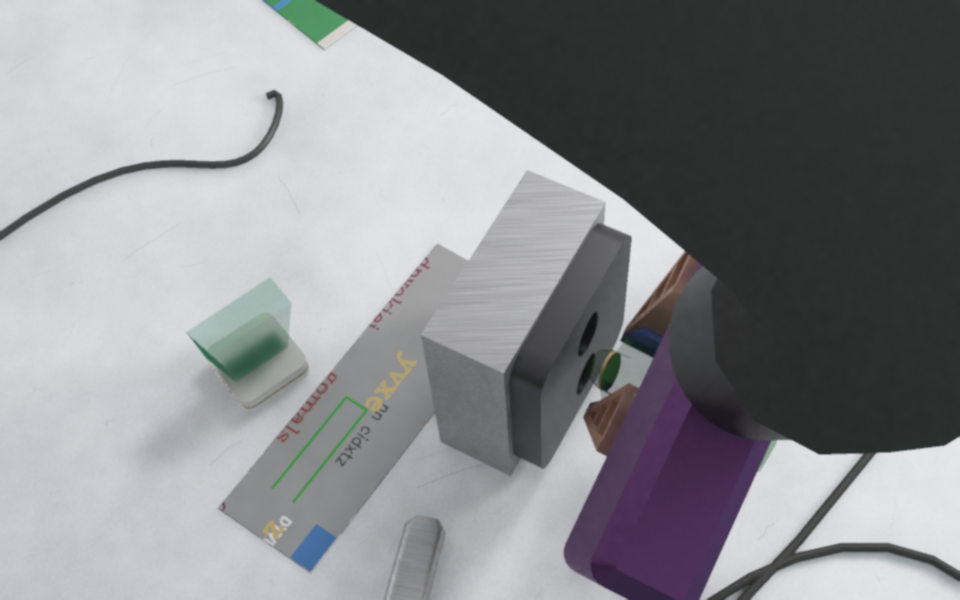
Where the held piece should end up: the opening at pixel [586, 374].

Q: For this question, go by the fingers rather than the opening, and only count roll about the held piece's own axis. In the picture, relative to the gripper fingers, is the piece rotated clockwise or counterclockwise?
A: It's rotated clockwise.
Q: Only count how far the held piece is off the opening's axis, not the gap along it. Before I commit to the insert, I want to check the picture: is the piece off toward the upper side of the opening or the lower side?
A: It's off toward the upper side in the picture.
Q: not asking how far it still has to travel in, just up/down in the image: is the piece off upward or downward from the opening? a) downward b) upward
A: b
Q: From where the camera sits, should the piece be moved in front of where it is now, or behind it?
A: behind
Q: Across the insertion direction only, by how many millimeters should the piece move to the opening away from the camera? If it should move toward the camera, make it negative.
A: +21 mm
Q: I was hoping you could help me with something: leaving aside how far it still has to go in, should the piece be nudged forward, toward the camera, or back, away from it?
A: back
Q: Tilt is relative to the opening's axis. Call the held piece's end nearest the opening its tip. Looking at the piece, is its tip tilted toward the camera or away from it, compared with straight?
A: away
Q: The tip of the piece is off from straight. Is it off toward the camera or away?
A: away
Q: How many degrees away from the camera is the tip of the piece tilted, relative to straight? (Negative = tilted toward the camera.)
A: 8°
